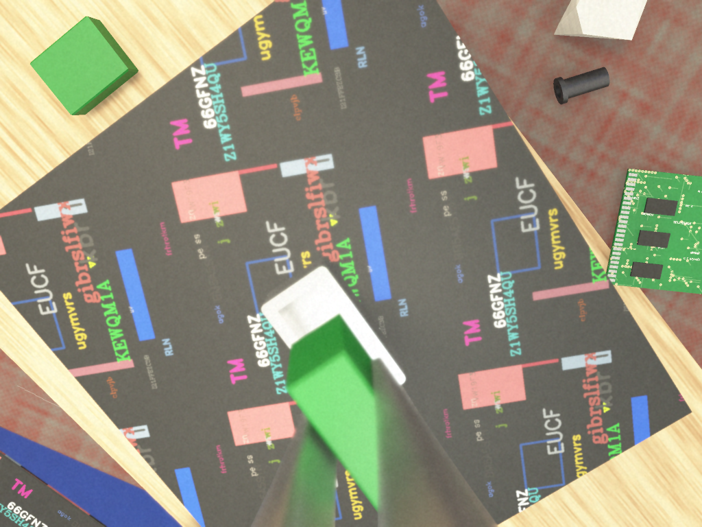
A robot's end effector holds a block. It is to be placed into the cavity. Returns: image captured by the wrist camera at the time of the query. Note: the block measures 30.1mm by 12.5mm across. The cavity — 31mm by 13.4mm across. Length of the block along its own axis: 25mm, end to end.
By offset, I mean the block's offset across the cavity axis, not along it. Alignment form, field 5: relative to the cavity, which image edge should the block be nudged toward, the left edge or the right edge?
Left edge
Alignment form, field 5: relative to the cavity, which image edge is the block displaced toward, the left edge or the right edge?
Right edge
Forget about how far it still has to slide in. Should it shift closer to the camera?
No
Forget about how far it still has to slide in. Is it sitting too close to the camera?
Yes
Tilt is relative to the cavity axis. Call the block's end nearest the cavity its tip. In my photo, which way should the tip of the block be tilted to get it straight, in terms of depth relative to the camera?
Toward the camera
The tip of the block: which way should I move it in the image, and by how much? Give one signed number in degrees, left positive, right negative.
-3°
